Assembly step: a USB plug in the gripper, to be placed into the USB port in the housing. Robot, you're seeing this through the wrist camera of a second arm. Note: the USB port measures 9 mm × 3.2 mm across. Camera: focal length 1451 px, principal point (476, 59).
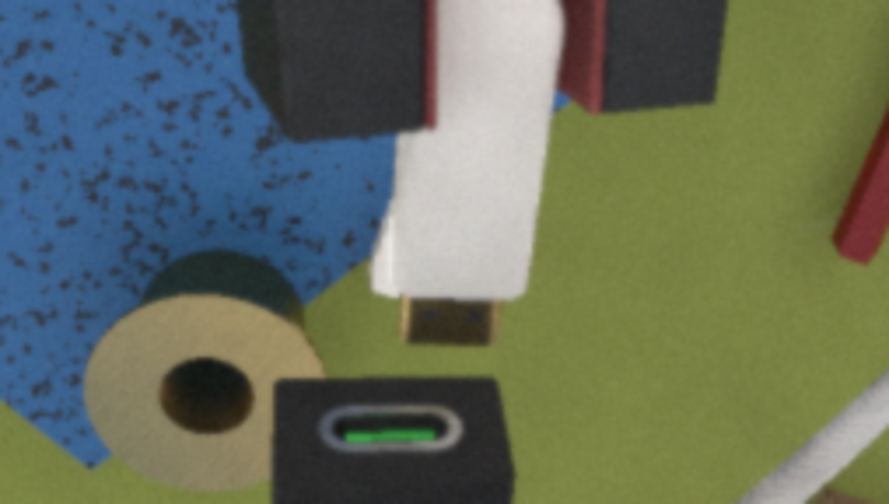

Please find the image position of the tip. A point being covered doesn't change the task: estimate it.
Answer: (447, 338)
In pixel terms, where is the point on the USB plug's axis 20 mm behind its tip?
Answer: (472, 128)
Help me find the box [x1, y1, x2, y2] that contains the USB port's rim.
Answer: [331, 413, 449, 443]
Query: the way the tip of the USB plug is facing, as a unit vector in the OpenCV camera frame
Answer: [-0.10, 0.88, 0.46]
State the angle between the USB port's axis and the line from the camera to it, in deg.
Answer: 48.8°
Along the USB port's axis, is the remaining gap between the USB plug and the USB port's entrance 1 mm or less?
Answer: yes
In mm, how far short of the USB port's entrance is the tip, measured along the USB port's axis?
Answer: 0.2 mm
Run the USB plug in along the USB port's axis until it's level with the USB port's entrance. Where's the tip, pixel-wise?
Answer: (447, 340)
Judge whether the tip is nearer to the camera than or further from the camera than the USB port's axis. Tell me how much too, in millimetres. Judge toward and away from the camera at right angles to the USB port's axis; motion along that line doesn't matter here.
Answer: further, 11.1 mm
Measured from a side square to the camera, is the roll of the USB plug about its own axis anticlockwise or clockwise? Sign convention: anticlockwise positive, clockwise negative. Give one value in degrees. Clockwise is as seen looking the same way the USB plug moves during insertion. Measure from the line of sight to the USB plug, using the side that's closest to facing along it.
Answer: 7.8
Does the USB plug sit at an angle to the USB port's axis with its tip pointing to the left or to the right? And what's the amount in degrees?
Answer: left, 1.4°
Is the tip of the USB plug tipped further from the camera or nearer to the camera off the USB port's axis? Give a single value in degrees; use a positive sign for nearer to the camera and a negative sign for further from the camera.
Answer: -0.5
